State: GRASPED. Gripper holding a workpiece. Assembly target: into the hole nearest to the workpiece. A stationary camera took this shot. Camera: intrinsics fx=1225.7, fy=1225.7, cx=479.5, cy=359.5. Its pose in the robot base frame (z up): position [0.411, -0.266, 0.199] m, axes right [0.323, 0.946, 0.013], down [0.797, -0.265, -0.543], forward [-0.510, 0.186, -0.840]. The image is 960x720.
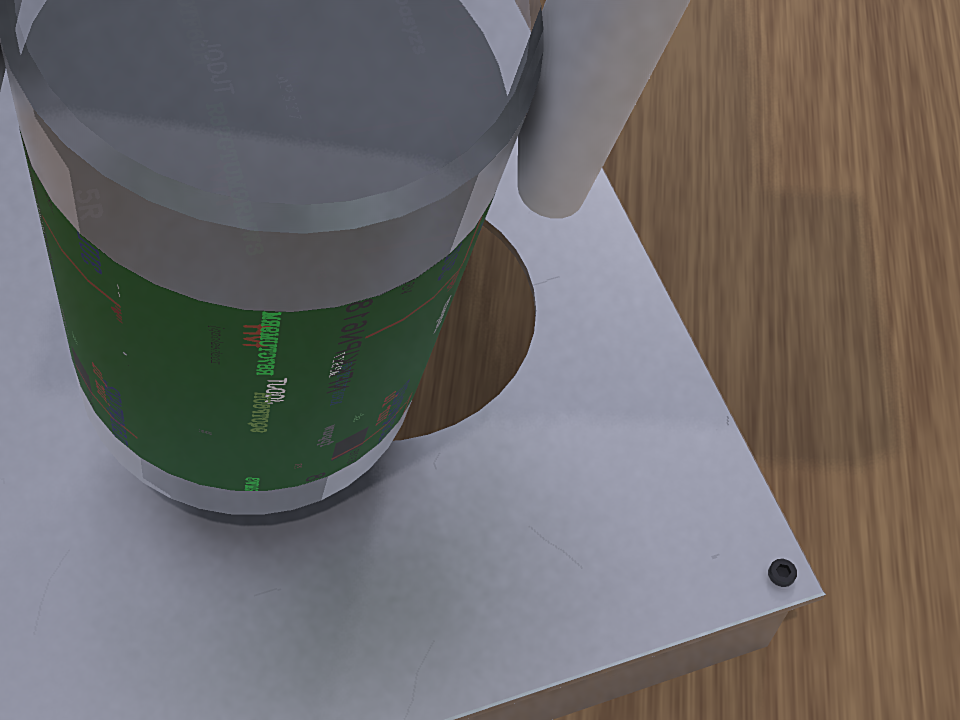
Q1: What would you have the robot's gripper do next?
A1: Tilt the workpiece's top 9 deg left and 10 deg away from the camera, pivoting on its lower end. Move the workpiece 25.0 mm right and 15.3 mm away from the camera. Then guide it straight in.
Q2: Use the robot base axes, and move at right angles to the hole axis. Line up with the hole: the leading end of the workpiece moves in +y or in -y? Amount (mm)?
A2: +y, 26.7 mm
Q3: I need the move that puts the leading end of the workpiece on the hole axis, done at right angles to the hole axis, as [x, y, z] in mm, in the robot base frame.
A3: [-12.2, 26.7, 0.0]
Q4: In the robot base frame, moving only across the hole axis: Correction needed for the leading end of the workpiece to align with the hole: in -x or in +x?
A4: -x
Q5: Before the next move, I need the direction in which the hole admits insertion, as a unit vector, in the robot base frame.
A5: [0.00, 0.00, -1.00]
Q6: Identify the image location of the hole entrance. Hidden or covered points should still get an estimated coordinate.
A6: (382, 306)
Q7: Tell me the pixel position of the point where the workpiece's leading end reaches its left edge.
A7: (90, 376)
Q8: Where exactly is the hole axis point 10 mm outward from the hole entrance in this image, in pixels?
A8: (379, 275)
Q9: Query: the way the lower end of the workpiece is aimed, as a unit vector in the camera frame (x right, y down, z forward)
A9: [-0.20, 0.41, 0.89]
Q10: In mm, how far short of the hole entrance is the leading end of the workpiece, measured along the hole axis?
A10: 12.5 mm
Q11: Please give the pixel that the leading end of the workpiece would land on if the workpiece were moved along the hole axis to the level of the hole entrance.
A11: (260, 396)
